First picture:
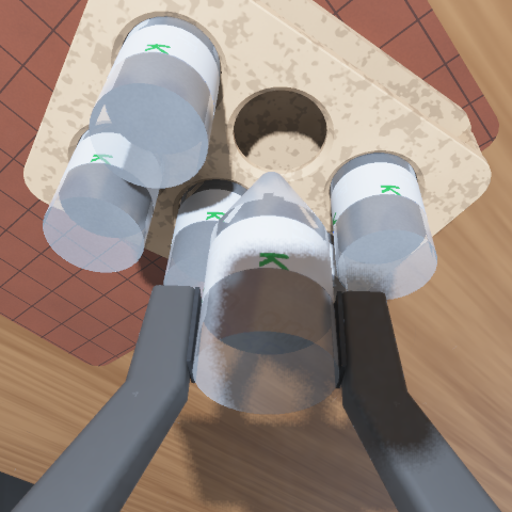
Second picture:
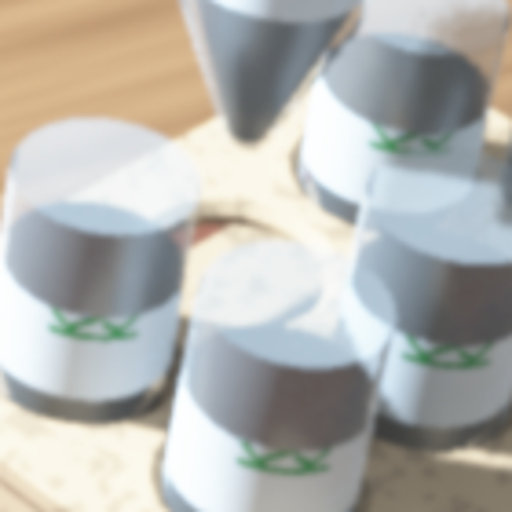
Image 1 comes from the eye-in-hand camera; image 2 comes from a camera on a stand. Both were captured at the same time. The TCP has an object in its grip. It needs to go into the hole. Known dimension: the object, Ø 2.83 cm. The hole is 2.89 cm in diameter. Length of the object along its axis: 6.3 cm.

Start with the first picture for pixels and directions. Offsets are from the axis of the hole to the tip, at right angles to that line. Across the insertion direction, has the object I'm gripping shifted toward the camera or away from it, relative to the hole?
It has shifted toward the camera.
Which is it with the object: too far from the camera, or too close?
Too close to the camera, 2 mm.
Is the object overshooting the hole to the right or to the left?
left
